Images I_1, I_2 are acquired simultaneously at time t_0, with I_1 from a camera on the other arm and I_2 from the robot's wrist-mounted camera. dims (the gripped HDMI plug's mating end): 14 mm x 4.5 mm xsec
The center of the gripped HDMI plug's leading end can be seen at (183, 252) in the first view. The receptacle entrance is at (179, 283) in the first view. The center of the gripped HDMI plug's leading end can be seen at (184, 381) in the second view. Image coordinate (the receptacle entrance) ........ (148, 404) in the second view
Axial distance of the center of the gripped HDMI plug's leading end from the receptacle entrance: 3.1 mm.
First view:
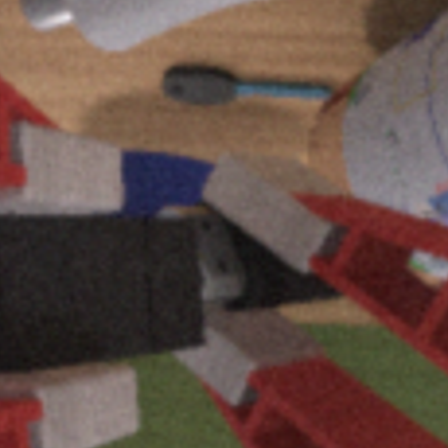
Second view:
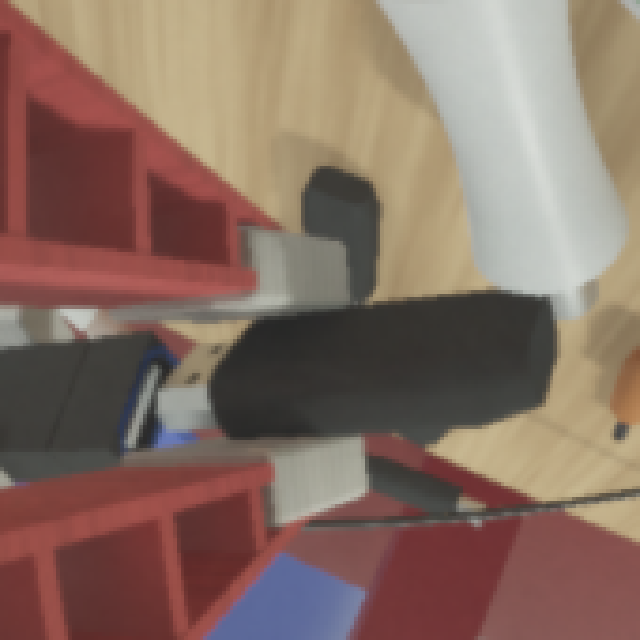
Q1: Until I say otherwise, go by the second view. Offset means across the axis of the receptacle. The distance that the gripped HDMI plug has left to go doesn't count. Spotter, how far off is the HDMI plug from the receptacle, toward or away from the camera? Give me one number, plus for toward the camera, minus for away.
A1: -3.6 mm

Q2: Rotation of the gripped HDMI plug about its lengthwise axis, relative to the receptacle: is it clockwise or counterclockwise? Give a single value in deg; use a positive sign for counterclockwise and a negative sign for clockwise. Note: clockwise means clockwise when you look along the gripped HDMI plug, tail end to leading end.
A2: -22

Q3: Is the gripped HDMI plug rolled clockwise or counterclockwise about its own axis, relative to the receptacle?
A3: Clockwise
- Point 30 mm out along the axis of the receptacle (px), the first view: (298, 275)
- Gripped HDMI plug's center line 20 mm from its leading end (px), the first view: (264, 250)
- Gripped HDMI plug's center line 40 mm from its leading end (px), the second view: (496, 354)
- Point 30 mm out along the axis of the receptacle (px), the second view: (369, 389)
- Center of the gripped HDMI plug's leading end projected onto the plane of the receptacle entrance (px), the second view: (164, 383)
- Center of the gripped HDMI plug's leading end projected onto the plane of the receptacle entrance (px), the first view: (168, 253)
